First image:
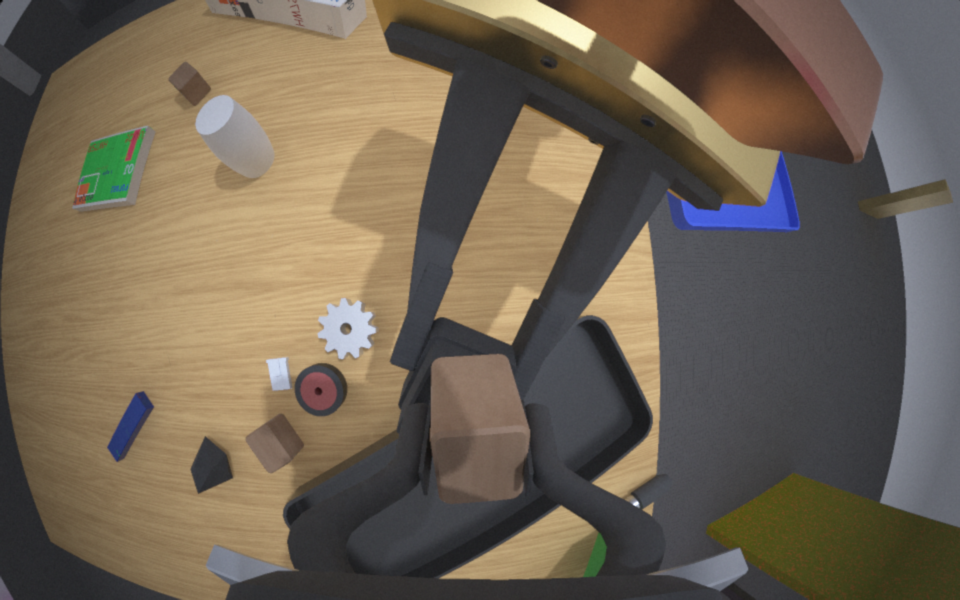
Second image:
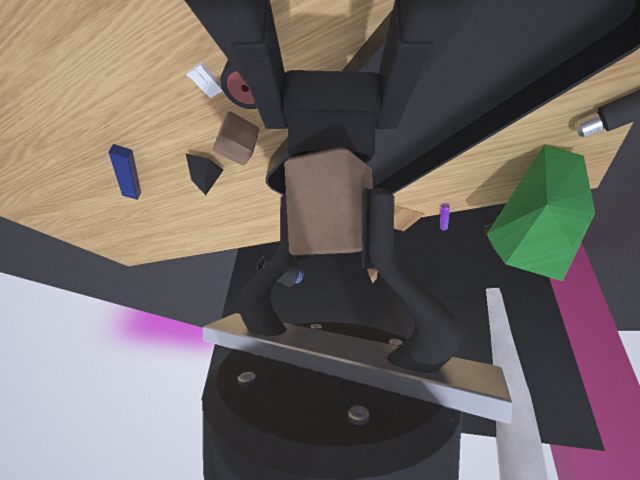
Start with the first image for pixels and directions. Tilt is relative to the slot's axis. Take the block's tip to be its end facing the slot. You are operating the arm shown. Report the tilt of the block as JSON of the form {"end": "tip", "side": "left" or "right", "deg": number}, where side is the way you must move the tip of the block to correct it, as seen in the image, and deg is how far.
{"end": "tip", "side": "right", "deg": 5}
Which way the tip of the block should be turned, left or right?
It should be turned to the right.
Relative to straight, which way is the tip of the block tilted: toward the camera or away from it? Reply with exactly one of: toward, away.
away
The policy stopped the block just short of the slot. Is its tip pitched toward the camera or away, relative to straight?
Its tip is pitched away from the camera.
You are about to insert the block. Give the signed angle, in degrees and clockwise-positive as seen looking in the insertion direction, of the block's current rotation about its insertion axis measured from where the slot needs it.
-26°
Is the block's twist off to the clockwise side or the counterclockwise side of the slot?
counterclockwise
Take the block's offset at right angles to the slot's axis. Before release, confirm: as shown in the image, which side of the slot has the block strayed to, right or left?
Right
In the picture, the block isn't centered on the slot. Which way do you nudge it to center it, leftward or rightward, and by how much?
Leftward, 5.2 mm
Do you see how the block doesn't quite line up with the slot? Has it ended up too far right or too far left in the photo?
It's ended up too far right.
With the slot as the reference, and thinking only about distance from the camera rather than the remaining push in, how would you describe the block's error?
Closer to the camera than the target
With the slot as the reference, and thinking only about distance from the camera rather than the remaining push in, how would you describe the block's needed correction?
Further from the camera
